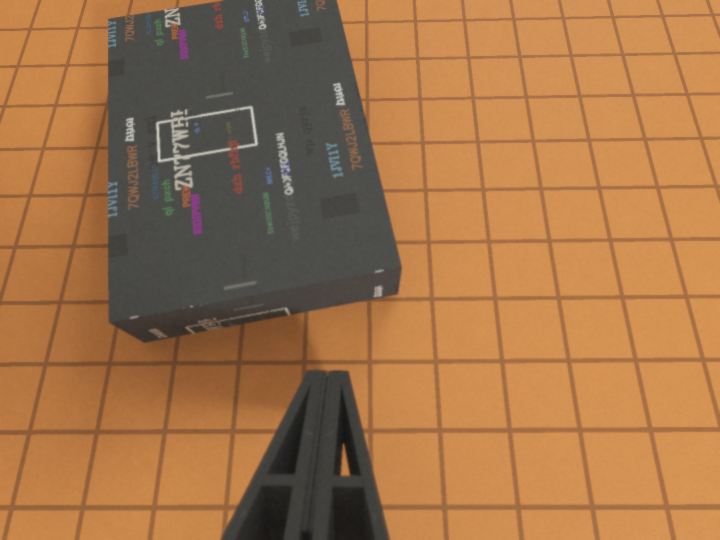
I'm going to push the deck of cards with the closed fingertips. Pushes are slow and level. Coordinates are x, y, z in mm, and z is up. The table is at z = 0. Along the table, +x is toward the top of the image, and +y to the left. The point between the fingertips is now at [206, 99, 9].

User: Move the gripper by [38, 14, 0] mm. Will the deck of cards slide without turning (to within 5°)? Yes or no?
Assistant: Yes
